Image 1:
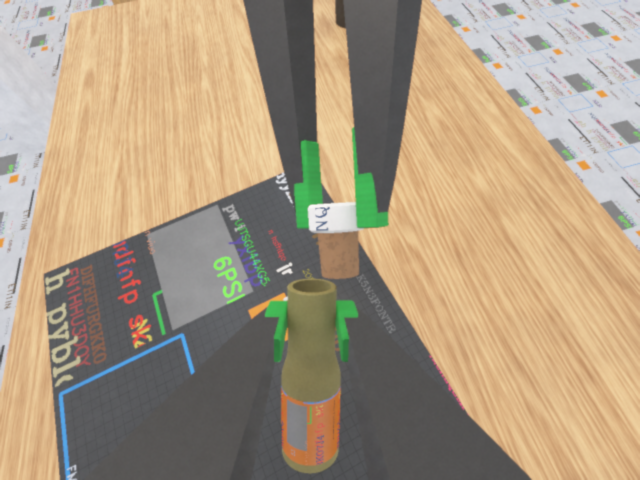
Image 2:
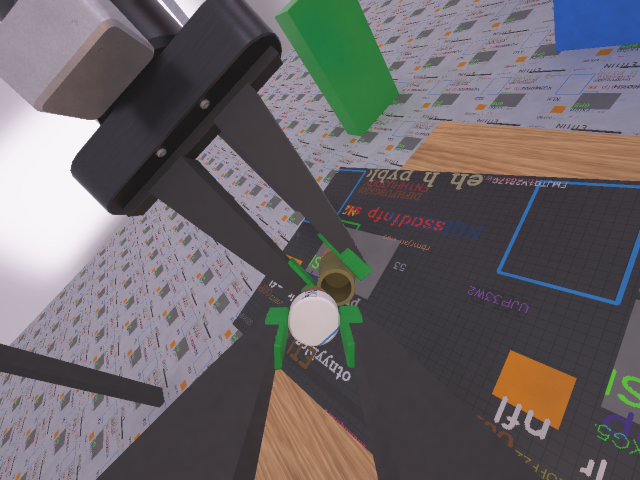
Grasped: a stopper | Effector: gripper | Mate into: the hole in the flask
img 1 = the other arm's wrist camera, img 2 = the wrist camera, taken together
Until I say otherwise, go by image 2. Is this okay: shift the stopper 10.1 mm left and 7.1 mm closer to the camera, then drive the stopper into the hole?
Not yet. That move goes the wrong way. Swing the stopper's back end 6° left, pivoting on its tip. Move the stopper 10.1 mm right and 7.1 mm closer to the camera. Then slide it straight in.
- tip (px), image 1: [340, 274]
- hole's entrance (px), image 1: [312, 285]
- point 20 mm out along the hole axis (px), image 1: [312, 239]
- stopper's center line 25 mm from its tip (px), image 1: [336, 213]
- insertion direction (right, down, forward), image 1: [-0.01, 0.98, 0.18]
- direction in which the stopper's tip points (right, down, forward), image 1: [0.07, 0.99, 0.10]
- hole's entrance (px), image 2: [335, 287]
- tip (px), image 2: [313, 299]
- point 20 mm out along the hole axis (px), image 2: [334, 300]
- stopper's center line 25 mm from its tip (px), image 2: [314, 318]
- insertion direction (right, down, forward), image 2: [0.09, -0.14, 0.99]
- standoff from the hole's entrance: 6.5 mm
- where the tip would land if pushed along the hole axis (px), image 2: [315, 295]
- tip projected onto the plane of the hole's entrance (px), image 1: [339, 289]
